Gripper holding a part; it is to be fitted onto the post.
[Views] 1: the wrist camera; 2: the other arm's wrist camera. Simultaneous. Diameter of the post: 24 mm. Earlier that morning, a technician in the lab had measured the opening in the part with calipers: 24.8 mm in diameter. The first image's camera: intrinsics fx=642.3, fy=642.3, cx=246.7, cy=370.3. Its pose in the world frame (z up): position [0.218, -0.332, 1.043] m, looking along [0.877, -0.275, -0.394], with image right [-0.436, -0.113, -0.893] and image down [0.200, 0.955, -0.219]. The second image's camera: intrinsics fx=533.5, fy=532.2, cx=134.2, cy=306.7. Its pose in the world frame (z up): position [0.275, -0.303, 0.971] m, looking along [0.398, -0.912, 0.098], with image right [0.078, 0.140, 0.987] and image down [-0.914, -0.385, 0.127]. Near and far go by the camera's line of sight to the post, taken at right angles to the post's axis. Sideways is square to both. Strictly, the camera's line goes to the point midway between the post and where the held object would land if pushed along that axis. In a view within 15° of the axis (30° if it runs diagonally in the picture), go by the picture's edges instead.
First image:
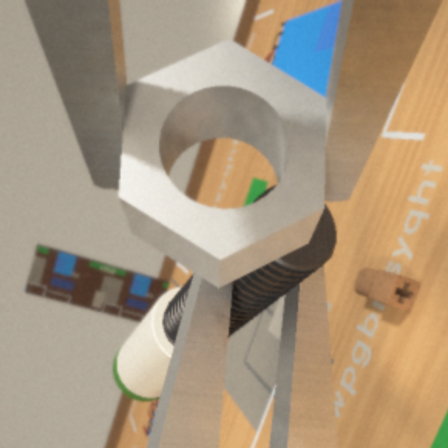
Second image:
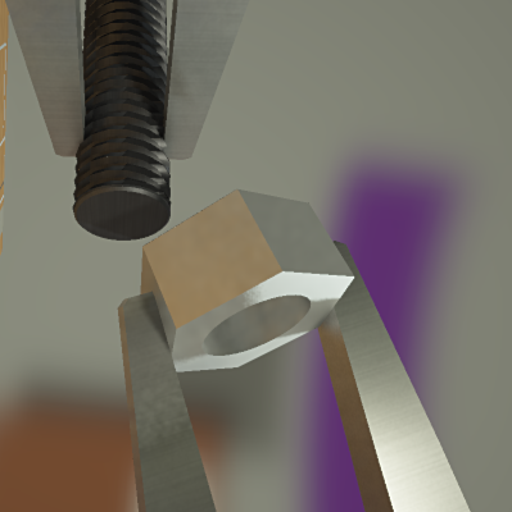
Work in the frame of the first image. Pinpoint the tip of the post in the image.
(297, 225)
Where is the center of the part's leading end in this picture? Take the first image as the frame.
(222, 190)
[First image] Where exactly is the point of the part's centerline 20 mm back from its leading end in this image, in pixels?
(224, 147)
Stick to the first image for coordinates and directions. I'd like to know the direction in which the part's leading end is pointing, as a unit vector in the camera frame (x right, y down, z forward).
[-0.05, 0.13, 0.99]
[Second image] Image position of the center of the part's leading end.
(219, 252)
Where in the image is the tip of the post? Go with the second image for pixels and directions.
(122, 217)
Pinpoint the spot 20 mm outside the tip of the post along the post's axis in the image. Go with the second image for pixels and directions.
(120, 294)
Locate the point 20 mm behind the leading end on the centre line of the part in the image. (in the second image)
(255, 325)
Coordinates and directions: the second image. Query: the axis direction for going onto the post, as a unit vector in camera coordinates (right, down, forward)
[0.01, -0.92, 0.39]
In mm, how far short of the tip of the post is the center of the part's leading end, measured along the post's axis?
9 mm
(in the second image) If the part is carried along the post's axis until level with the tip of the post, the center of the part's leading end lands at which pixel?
(217, 219)
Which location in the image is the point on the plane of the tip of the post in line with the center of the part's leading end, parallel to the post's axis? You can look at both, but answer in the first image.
(209, 209)
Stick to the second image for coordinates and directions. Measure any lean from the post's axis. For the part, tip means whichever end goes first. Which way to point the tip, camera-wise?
Toward the camera.
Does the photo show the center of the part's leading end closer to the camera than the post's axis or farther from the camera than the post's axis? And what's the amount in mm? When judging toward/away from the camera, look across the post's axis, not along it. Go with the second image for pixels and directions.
farther, 2 mm
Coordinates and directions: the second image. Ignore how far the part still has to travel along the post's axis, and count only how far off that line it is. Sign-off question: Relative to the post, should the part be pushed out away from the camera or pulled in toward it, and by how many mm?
In toward the camera, 2 mm
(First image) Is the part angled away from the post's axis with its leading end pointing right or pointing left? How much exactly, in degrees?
right, 11°
